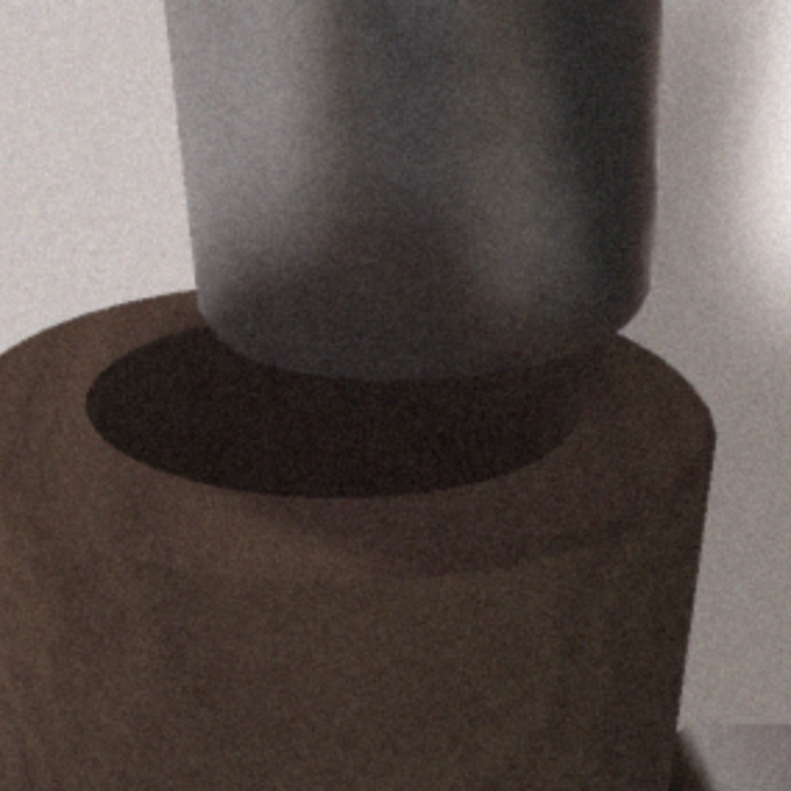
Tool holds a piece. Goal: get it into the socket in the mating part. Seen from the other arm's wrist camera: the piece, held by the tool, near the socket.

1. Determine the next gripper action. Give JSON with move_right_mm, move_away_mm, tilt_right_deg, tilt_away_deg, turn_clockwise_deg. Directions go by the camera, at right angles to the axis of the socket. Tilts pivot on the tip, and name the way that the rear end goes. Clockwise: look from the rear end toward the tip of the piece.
{"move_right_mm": -3.1, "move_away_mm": -5.4, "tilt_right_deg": 4, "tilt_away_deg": 0, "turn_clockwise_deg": 0}
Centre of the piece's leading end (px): [424, 302]
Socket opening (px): [333, 394]
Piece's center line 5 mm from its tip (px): [418, 163]
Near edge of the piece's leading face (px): [428, 379]
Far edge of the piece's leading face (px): [421, 240]
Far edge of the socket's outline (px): [340, 314]
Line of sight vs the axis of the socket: 68.6 degrees
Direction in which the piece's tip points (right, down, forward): [0.07, 0.86, 0.51]
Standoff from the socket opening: 2 mm
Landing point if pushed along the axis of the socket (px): [422, 342]
